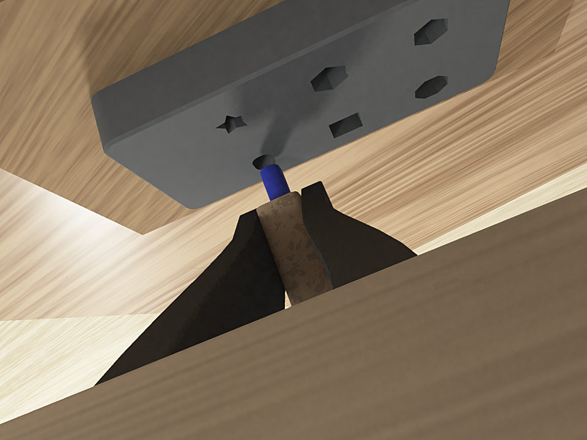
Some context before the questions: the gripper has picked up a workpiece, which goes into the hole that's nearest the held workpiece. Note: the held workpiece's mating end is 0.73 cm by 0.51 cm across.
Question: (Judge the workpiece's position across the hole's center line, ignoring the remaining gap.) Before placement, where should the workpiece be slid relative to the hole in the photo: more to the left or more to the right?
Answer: It should be slid more to the left.
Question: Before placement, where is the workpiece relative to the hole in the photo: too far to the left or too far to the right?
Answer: It's too far to the right.
